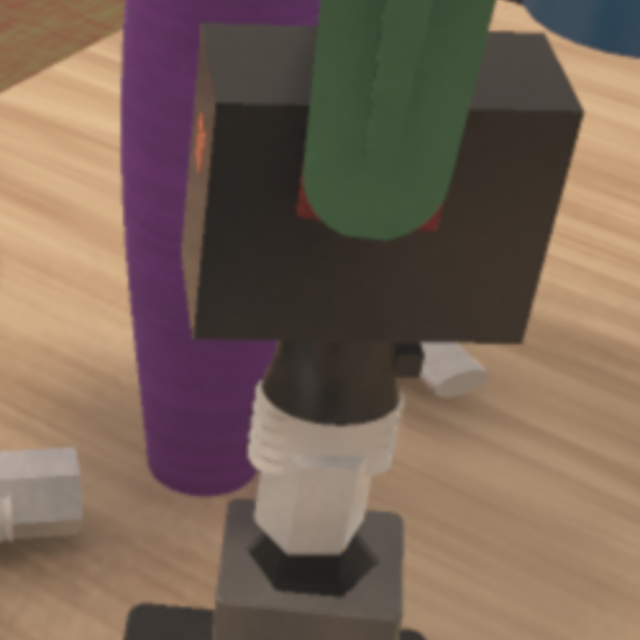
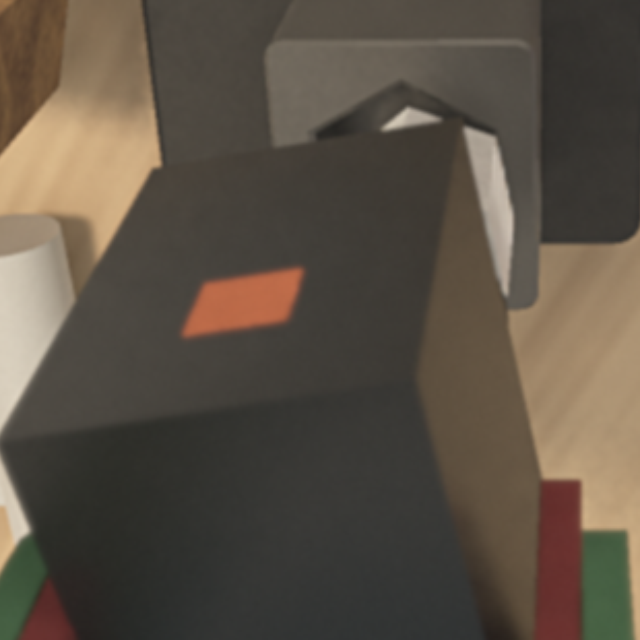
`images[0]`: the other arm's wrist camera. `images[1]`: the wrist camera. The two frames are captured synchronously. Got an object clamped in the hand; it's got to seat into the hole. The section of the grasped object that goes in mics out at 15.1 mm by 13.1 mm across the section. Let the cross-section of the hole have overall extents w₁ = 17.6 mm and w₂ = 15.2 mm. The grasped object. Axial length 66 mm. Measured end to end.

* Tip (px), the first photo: [308, 523]
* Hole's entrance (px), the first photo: [312, 555]
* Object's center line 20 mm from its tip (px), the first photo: [328, 405]
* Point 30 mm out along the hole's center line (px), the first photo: [335, 374]
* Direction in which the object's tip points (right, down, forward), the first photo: [-0.04, 0.71, 0.71]
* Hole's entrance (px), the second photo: [406, 182]
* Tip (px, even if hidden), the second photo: [428, 187]
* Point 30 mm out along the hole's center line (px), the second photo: [370, 343]
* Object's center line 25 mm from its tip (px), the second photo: [399, 333]
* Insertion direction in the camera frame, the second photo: [-0.01, -0.44, 0.90]
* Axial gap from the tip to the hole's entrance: 3.7 mm
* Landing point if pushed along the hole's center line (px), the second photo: [431, 170]
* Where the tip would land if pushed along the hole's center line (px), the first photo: [305, 543]
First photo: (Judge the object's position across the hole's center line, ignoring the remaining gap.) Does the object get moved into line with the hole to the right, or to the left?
right
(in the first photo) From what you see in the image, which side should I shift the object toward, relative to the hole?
The right
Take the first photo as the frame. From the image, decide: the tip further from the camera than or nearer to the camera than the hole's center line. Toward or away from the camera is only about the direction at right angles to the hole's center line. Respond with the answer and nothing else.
Further
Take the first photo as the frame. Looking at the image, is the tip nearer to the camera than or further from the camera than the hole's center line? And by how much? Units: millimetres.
2.2 mm further
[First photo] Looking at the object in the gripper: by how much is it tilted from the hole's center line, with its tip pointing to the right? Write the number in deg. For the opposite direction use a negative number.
-2
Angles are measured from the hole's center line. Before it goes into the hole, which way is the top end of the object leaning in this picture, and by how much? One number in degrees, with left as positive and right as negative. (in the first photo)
-2°
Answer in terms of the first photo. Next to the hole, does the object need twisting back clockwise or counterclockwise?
clockwise
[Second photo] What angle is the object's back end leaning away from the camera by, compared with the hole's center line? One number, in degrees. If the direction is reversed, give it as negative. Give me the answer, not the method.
2
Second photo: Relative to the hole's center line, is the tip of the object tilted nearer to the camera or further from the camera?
Nearer
